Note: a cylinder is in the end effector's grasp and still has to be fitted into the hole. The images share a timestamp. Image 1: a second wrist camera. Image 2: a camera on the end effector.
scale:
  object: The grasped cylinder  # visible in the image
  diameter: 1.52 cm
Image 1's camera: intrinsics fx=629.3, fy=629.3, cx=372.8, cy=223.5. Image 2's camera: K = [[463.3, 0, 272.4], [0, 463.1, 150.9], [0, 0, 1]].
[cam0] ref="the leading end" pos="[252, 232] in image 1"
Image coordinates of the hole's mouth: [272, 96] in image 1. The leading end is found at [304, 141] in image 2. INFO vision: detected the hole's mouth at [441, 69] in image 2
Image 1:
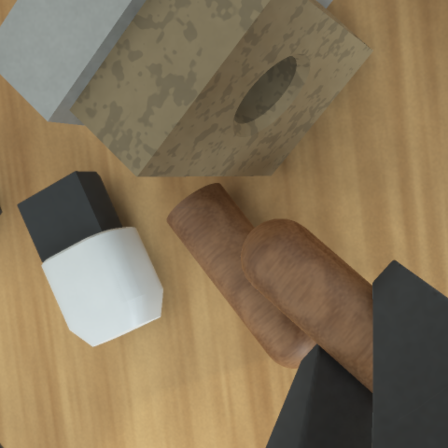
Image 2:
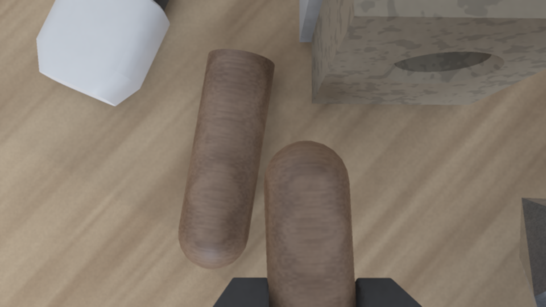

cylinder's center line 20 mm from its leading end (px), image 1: [328, 299]
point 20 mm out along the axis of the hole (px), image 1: [350, 169]
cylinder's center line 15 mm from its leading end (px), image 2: [308, 225]
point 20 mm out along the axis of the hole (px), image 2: [445, 185]
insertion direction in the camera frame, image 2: [0.01, -0.99, 0.11]
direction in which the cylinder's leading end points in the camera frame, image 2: [-0.04, -1.00, 0.09]
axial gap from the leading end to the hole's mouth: 12.2 mm
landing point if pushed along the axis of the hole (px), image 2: [304, 75]
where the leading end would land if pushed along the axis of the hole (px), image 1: [209, 190]

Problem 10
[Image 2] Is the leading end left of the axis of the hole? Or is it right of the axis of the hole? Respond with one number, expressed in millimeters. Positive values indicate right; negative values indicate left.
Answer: -23.9

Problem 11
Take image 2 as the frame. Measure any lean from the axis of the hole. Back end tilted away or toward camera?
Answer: away

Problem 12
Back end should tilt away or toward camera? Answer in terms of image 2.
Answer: toward

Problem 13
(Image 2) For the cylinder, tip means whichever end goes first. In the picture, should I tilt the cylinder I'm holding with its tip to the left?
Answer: No
